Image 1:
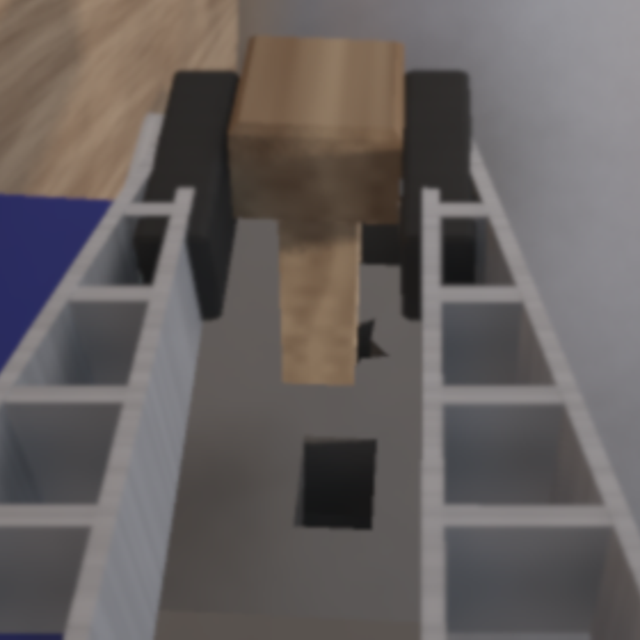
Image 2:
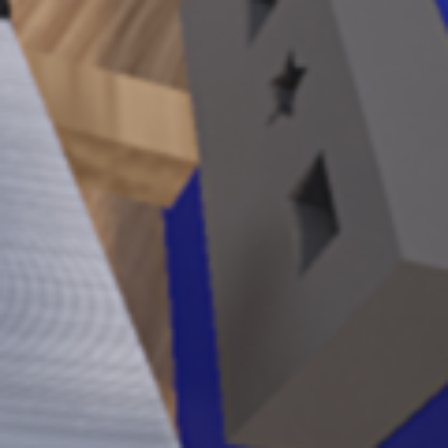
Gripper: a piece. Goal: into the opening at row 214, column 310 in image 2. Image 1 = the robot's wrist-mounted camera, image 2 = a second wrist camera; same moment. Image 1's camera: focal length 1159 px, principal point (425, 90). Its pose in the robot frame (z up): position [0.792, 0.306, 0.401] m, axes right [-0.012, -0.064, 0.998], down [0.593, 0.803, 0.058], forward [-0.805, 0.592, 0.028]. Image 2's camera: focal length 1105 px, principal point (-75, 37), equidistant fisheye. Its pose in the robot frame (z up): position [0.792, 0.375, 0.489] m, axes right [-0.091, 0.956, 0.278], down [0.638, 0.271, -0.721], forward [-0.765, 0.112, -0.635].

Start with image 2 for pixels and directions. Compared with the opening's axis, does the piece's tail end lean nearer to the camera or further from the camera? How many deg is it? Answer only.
Further, 0.4 deg
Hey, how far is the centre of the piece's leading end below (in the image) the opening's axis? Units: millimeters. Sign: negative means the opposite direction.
-4
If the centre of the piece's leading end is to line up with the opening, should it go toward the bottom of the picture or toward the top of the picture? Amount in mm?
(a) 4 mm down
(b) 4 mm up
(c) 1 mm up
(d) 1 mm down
a
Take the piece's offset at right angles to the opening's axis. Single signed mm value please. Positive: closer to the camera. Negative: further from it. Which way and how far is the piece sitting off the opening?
-9
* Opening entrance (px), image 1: (336, 481)
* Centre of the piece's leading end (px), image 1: (321, 345)
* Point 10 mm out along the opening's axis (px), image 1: (338, 436)
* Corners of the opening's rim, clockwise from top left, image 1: (303, 435), (377, 439), (372, 530), (292, 526)
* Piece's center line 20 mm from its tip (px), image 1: (321, 238)
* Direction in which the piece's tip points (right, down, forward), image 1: [-0.05, 0.80, 0.59]
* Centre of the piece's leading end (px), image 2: (180, 150)
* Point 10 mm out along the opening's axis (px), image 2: (247, 197)
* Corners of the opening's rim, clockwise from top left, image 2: (321, 149), (340, 231), (298, 280), (284, 198)
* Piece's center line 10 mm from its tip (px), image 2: (113, 132)
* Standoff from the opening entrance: 18 mm
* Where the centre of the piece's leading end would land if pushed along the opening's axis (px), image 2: (290, 180)
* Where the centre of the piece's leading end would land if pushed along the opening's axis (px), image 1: (320, 427)
